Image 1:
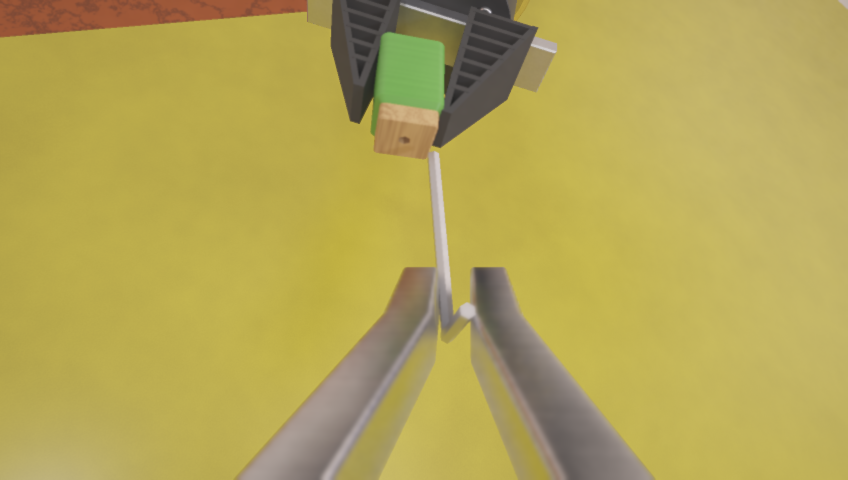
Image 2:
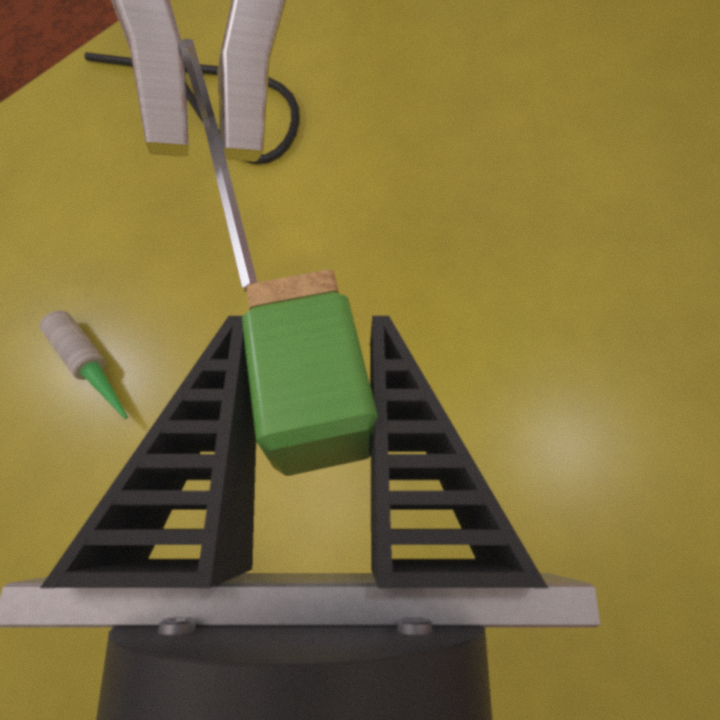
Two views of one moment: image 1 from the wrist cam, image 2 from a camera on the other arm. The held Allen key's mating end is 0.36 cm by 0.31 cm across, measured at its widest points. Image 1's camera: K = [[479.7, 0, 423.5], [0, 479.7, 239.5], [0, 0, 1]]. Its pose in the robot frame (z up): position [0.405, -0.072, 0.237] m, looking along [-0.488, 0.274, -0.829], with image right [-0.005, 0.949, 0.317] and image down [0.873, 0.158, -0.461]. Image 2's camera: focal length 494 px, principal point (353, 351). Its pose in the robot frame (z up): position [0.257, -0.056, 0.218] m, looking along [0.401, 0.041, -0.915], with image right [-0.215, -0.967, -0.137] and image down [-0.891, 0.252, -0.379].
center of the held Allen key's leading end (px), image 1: (432, 154)
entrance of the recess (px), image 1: (404, 140)
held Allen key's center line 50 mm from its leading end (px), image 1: (447, 318)
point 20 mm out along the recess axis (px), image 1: (401, 198)
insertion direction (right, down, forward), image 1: [0.03, -0.91, 0.42]
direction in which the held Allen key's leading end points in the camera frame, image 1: [-0.06, -0.90, 0.44]
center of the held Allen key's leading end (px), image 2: (251, 288)
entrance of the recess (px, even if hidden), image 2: (295, 301)
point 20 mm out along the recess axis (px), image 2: (282, 229)
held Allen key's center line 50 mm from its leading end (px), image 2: (211, 128)
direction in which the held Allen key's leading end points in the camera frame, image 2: [0.29, 0.86, -0.43]
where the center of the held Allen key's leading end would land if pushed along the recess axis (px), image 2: (253, 305)
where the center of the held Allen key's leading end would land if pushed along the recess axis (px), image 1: (433, 141)
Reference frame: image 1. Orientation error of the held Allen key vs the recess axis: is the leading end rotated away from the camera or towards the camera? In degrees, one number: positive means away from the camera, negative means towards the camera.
1.3
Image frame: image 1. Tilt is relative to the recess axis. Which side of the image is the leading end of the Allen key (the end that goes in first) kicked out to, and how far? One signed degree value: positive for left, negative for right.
5.2°
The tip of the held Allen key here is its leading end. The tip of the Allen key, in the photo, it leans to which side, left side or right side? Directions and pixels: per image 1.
left
